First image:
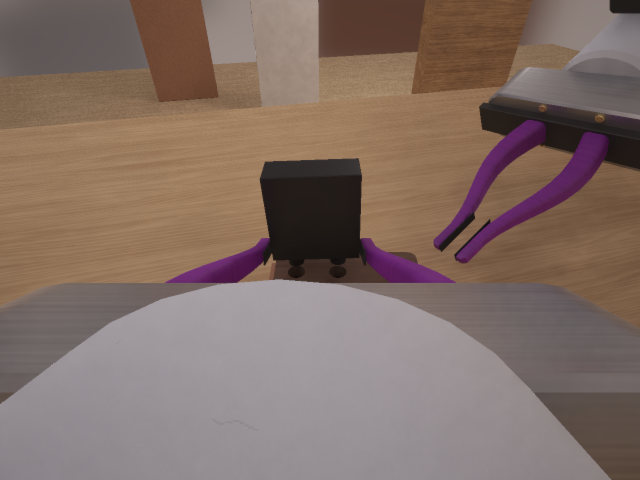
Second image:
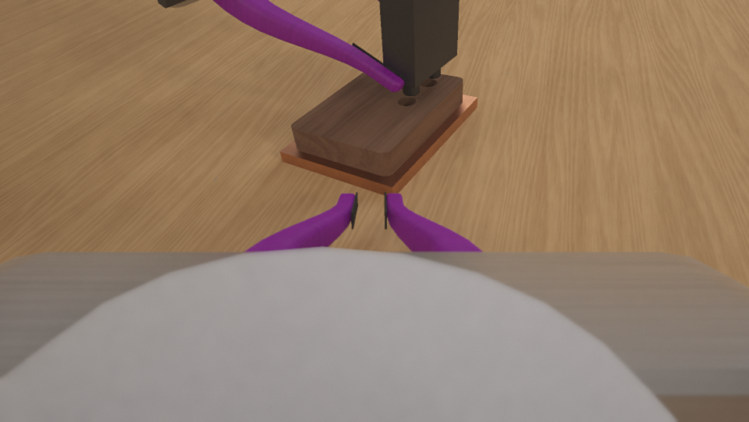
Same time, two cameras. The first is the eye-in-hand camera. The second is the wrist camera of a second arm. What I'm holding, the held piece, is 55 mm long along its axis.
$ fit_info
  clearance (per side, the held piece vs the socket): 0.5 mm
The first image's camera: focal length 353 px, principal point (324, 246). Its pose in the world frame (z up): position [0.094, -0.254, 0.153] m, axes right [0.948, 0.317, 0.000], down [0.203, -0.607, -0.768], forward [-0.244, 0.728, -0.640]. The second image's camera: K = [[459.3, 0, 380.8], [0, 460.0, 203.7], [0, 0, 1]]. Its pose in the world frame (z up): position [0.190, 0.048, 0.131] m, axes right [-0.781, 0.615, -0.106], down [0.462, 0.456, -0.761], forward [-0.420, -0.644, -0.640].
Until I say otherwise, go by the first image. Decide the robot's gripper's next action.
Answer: Swing the held piece's top 2.2 deg right, pivoting on its tip. Shift the held piece 3.0 mm towards the camera. Then push it straight in.
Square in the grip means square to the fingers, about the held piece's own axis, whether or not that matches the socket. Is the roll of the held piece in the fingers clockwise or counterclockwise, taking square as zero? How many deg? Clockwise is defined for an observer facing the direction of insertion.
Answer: 0.0 deg
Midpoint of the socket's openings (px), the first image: (317, 271)
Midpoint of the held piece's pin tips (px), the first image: (317, 261)
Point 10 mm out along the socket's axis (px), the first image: (316, 258)
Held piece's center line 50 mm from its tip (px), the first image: (311, 178)
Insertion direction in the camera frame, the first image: [0.00, 0.77, 0.64]
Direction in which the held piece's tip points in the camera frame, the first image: [0.04, 0.78, 0.62]
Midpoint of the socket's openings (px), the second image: (418, 91)
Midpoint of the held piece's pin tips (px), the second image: (422, 84)
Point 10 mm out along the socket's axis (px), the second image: (416, 74)
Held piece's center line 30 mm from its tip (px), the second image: (421, 24)
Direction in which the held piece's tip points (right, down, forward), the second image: [0.06, 0.78, 0.63]
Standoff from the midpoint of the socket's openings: 4.9 mm
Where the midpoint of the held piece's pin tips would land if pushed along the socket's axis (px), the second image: (422, 93)
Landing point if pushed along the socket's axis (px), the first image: (317, 267)
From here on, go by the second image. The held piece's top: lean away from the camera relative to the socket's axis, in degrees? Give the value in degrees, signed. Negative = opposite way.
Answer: 1.2
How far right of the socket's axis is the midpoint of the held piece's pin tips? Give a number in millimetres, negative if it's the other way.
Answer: 2.5
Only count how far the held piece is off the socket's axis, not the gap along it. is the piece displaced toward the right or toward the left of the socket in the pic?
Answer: toward the right
